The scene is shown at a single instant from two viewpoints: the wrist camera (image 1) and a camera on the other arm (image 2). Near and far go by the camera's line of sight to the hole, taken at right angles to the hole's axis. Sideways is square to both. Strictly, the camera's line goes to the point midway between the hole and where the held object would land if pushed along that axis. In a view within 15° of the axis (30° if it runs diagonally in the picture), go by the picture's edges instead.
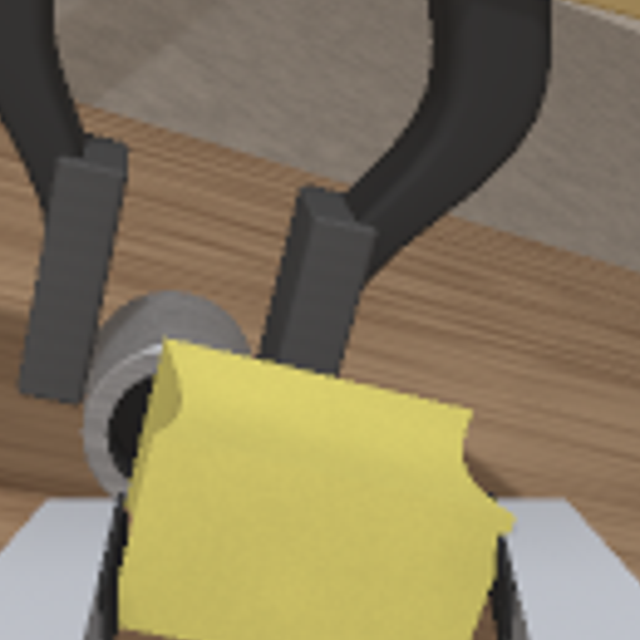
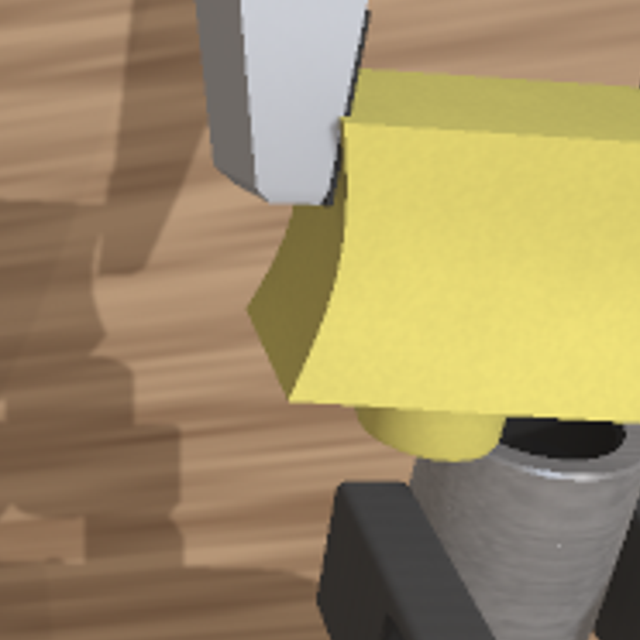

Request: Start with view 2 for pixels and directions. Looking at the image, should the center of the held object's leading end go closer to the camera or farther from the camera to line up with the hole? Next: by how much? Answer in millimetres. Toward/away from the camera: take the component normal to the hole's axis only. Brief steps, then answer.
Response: View 2: tip at (424, 427), hole at (540, 415)
View 1: tip at (294, 432), hole at (177, 436)
Let g be the gap along the axis, d the offset away from view 2's camera, and s the offset to the right in view 2
s ≈ -10.1 mm
In view 2 it looks -4.0 mm out along the axis: 0.87 g + 0.49 d + 0.02 s = -4.0
In view 1 it looks 13.4 mm across the axis (right is positive): -0.69 d - 0.73 s = 13.4
Solving: g = 0.6 mm, d = -8.7 mm
Final answer: farther, 8.7 mm
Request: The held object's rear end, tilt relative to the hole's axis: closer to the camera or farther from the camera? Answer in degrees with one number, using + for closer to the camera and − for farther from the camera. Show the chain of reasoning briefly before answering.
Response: Tip at (424, 427)
30 mm back along its center line: (500, 134)
If it were straight, that would be at (491, 141)
The difference has a component of 9.5 px farther from the camera
At about 3.81 px/mm, that's 9.5 / 3.81 = 2.5 mm
Its rear end leans asin(2.5 / 30) = 5° that way, so its tip points closer to the camera
Final answer: -5
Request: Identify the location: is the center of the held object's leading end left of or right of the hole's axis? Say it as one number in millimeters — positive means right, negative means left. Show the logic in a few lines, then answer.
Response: Tip at (424, 427), hole at (540, 415)
Gap along the axis ≈ 0.7 mm
Pushed straight in, it lands at (423, 432)
Its miss has a component of 108.8 px left
Scale that way ≈ 10.8 px/mm
Offset = 108.8 / 10.8 = 10.1 mm
Final answer: -10.1
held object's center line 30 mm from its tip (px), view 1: (308, 557)
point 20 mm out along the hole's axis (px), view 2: (591, 237)
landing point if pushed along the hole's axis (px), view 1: (294, 430)
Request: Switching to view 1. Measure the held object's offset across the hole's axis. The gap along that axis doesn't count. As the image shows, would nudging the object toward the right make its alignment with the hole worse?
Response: Yes
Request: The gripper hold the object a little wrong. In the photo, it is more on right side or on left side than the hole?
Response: Right side
